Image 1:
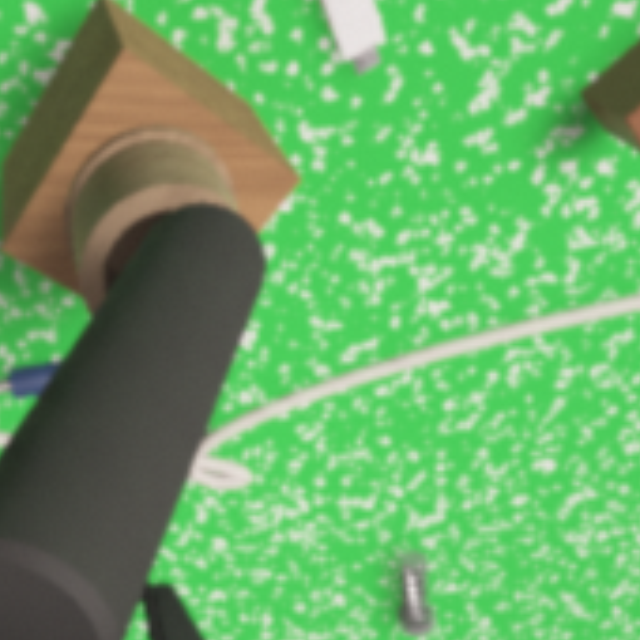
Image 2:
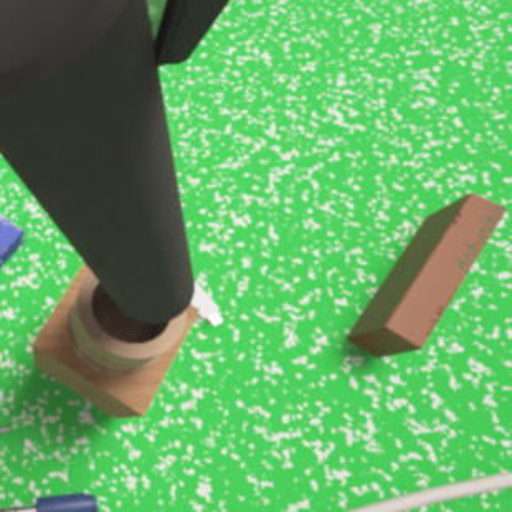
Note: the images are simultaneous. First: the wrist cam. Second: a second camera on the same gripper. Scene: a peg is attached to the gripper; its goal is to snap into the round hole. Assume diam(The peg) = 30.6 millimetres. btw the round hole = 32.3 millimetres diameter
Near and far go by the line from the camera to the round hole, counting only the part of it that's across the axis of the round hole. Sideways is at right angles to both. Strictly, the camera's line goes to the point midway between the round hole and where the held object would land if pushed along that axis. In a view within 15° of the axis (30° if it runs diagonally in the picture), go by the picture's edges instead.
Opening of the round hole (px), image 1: [166, 273]
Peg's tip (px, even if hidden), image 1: [203, 263]
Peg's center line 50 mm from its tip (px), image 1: [152, 361]
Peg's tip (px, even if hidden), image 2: [152, 288]
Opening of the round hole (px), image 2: [130, 305]
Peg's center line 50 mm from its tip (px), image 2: [129, 236]
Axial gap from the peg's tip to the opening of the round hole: 6.7 mm
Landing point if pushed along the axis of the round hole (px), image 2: [148, 293]
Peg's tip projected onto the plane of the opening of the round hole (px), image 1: [199, 252]
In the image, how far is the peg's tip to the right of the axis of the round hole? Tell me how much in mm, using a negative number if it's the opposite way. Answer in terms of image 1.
9.3
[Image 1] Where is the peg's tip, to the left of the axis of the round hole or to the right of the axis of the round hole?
Right
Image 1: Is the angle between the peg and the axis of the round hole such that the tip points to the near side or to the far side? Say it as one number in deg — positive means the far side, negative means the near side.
10
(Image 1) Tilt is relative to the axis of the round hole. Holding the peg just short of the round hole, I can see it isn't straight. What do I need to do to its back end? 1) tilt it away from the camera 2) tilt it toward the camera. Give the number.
1
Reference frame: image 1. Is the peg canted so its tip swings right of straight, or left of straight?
Right
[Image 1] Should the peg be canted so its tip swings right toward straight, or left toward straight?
Left
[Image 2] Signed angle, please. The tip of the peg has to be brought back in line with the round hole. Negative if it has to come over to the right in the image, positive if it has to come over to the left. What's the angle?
22°
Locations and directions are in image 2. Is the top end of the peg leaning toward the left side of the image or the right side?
Left side
